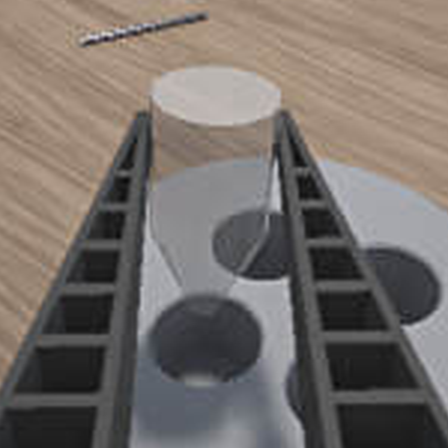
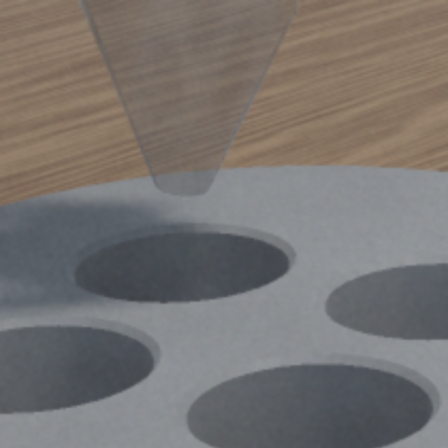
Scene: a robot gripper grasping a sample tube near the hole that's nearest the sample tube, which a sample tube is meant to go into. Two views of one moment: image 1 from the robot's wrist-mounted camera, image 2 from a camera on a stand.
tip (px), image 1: (203, 305)
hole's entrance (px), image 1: (205, 335)
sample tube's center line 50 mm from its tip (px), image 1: (214, 113)
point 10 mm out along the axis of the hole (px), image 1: (204, 307)
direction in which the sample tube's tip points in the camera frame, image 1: [-0.05, 0.88, 0.47]
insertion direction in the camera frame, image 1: [0.01, 0.81, 0.59]
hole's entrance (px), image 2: (181, 261)
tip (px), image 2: (182, 185)
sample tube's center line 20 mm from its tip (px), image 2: (186, 22)
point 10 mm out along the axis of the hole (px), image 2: (173, 182)
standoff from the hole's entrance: 9.5 mm
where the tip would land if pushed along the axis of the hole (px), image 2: (190, 260)
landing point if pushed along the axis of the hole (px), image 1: (204, 332)
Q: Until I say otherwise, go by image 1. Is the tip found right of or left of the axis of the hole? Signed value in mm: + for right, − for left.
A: -0.3
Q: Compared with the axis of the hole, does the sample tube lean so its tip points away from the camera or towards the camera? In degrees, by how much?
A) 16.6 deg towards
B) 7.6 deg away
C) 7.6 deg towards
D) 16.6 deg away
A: C
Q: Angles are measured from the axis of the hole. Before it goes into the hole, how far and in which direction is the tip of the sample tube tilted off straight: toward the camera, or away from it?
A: 7.6° toward the camera
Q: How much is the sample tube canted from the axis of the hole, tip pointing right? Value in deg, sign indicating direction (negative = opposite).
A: -3.7
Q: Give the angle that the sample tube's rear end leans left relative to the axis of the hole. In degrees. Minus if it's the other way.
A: -3.7
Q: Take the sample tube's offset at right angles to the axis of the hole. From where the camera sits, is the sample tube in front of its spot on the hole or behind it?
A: behind
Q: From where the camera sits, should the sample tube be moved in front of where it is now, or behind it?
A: in front
